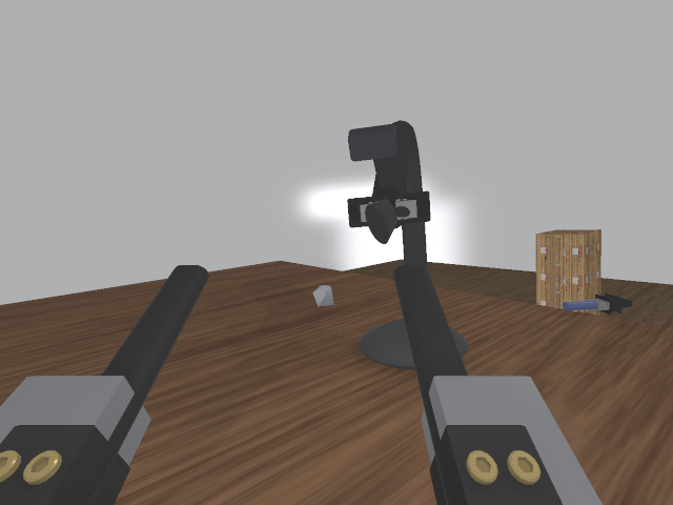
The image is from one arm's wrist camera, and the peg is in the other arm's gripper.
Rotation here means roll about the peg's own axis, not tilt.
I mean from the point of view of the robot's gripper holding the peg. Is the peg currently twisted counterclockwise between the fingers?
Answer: no
